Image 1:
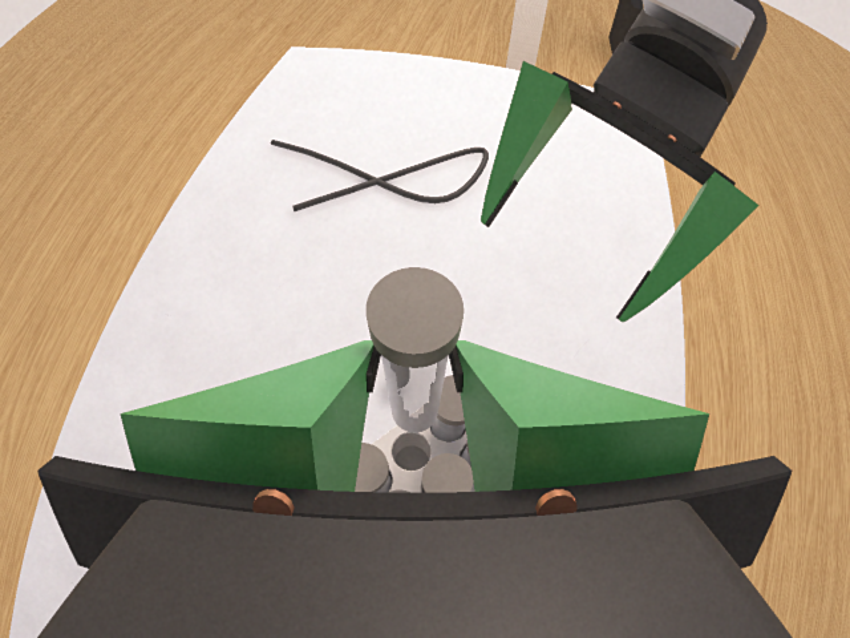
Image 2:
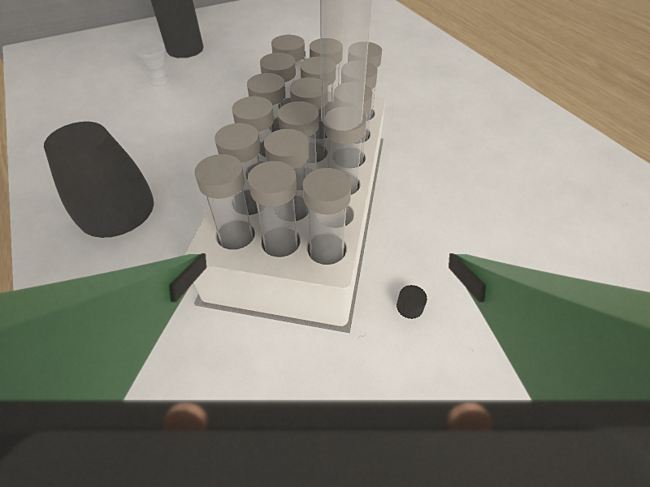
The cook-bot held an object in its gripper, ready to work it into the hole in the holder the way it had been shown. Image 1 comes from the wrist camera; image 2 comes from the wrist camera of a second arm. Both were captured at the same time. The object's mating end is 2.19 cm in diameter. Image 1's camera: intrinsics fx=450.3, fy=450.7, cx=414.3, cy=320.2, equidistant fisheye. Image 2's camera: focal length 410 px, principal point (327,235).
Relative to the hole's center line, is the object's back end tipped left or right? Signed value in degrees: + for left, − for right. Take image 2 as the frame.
0
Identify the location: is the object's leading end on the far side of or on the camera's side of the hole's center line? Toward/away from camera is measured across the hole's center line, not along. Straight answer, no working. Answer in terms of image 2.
camera's side
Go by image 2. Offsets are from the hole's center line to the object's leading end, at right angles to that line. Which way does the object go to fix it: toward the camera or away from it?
Away from the camera, 5.3 mm.
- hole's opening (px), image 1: (411,451)
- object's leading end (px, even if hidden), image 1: (414,410)
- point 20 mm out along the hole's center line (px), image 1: (411,445)
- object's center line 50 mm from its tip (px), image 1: (414,374)
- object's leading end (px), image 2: (341,119)
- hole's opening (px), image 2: (335,213)
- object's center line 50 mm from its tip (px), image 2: (345,21)
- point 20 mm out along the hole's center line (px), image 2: (335,192)
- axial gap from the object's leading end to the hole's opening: 79.7 mm
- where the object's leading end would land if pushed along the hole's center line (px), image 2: (338,219)
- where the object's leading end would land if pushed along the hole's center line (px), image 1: (414,443)
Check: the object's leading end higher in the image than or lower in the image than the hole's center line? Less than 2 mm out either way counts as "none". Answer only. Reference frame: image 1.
higher
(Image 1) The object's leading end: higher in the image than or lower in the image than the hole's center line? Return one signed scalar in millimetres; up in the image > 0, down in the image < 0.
5.2
